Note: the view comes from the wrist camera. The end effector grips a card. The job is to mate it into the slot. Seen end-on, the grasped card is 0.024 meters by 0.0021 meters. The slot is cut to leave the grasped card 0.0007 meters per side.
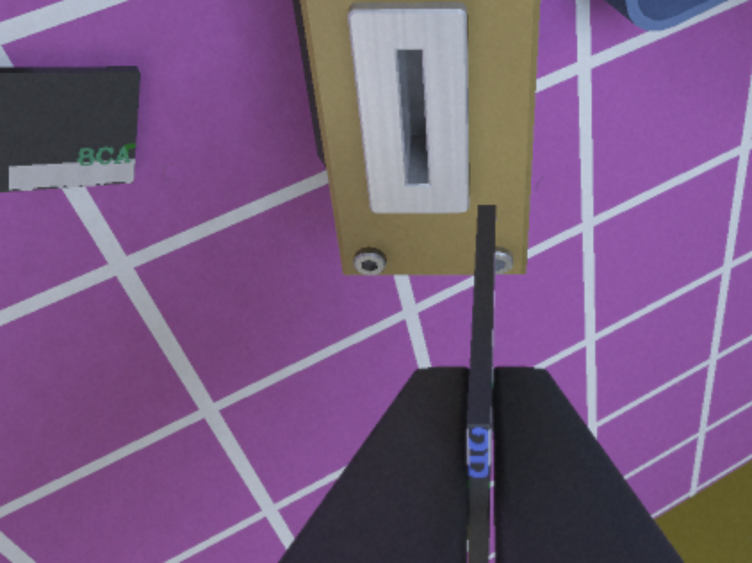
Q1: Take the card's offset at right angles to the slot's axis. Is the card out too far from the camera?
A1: No

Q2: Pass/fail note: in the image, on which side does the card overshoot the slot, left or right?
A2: Right

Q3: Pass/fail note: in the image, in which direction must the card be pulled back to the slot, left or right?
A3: Left

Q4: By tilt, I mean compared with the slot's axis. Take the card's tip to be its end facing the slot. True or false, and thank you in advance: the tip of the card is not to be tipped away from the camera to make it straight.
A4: True

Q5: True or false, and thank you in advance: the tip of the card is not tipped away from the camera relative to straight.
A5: False

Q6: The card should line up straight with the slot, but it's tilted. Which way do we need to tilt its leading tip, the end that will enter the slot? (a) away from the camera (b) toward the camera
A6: b

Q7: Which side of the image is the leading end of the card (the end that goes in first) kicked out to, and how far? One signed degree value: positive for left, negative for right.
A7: -2°
